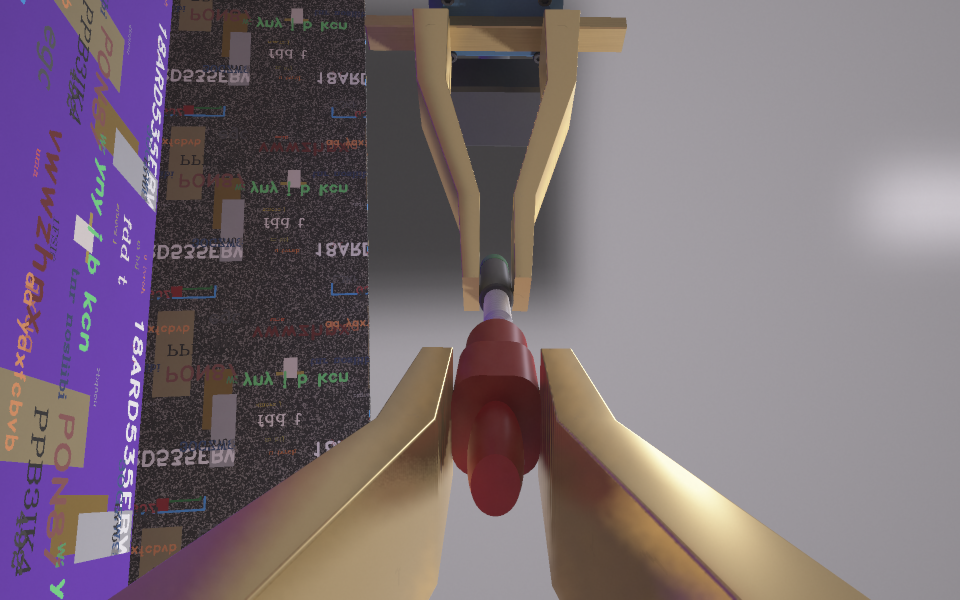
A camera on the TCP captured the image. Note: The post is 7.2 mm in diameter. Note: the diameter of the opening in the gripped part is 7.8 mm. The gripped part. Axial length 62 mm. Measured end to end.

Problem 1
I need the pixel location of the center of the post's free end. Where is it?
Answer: [498, 324]
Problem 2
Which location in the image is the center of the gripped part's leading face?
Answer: [496, 347]
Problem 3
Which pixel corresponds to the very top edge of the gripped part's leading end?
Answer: [496, 318]
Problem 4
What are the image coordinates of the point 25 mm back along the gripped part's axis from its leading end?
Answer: [496, 386]
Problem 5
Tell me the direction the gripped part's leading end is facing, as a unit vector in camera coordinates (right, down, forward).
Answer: [0.01, -0.20, 0.98]
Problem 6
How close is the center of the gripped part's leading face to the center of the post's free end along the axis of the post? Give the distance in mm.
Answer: Hard to tell from nearly end-on: about 13 to 30 mm. A side view would settle it.
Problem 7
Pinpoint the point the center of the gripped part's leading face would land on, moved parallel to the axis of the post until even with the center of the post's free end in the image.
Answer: [495, 320]
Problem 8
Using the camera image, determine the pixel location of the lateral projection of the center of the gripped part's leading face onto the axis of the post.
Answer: [500, 353]
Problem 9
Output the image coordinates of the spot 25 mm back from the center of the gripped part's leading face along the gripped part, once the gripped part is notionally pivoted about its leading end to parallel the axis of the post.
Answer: [498, 386]
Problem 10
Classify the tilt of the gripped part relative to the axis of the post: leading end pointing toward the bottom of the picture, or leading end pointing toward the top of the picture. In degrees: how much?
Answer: 0°
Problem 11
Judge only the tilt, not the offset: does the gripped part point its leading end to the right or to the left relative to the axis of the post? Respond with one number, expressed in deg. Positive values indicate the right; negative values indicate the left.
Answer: 1
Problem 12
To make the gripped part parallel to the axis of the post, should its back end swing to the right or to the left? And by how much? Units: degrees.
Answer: right, 1°
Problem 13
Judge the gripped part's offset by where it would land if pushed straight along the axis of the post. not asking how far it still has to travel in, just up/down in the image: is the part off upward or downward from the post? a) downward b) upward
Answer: b
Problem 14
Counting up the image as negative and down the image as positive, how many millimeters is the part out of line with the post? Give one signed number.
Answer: -1.1 mm
